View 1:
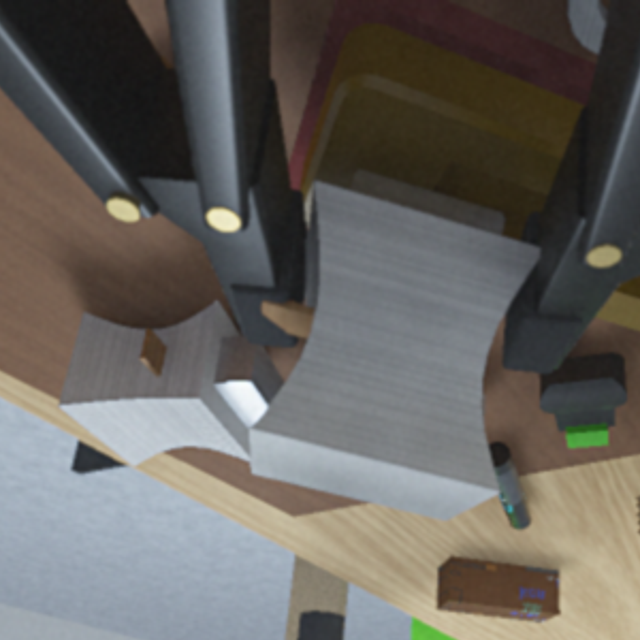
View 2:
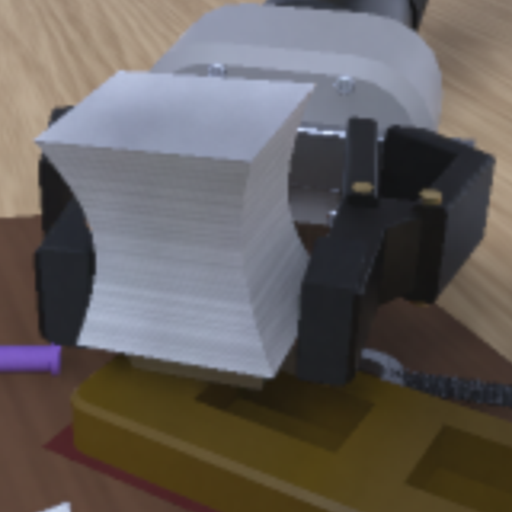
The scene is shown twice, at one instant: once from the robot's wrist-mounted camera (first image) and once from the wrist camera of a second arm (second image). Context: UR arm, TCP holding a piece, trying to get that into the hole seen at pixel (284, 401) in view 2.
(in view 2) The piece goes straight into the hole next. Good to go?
Not yet. Tilt the piece's back end 7° right and 3° away from the camera, pivoting on its leading end. Turn it 8° clockwise, as seen from its back end. Move the piece 1.57 cm right and 0.80 cm toward the camera. Then push it straight in.

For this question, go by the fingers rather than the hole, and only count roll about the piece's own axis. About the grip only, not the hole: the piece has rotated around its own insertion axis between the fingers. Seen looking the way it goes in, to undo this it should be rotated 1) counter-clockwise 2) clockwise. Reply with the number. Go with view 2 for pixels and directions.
1

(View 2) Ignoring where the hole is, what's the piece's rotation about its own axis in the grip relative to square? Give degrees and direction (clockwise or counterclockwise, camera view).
9° clockwise

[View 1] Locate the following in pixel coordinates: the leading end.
(421, 214)

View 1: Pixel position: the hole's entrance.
(502, 217)

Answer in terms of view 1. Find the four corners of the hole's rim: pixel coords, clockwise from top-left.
(451, 160), (598, 212), (545, 265), (412, 222)

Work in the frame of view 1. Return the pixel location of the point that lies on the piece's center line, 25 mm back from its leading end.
(396, 327)

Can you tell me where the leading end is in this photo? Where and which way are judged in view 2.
(211, 356)

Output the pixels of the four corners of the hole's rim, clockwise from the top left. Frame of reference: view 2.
(193, 399), (240, 356), (376, 403), (335, 453)

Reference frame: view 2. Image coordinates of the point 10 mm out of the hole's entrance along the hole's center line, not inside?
(286, 361)

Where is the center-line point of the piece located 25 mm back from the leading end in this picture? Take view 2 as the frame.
(197, 256)

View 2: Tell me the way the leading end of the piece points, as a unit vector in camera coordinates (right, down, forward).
[0.09, 0.85, 0.52]

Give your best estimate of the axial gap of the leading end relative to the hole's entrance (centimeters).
0.51

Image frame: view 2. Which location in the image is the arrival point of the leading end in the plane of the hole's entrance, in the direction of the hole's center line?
(211, 376)

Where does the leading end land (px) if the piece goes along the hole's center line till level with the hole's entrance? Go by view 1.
(424, 193)

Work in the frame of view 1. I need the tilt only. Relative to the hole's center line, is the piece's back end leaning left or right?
Left
